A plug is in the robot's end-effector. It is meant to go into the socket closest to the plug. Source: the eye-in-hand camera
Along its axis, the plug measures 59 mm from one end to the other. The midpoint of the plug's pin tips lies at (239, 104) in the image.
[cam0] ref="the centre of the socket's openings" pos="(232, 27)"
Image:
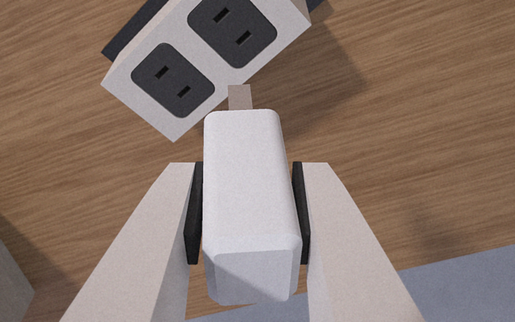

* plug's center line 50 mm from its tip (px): (250, 242)
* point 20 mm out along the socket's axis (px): (229, 47)
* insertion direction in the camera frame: [0.00, -0.60, 0.80]
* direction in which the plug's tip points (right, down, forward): [-0.08, -0.68, 0.73]
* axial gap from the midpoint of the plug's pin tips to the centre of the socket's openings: 61.1 mm
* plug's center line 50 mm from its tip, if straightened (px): (230, 226)
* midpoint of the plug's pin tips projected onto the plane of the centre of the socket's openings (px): (244, 28)
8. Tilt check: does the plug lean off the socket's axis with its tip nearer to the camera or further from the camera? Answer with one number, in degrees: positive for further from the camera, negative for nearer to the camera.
-6
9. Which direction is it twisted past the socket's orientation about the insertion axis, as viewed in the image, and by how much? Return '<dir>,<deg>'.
clockwise,43
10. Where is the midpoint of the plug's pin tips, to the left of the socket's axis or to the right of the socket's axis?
right
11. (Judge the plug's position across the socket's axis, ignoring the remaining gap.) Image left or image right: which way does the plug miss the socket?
Image right
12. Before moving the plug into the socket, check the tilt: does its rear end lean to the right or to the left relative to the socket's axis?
right
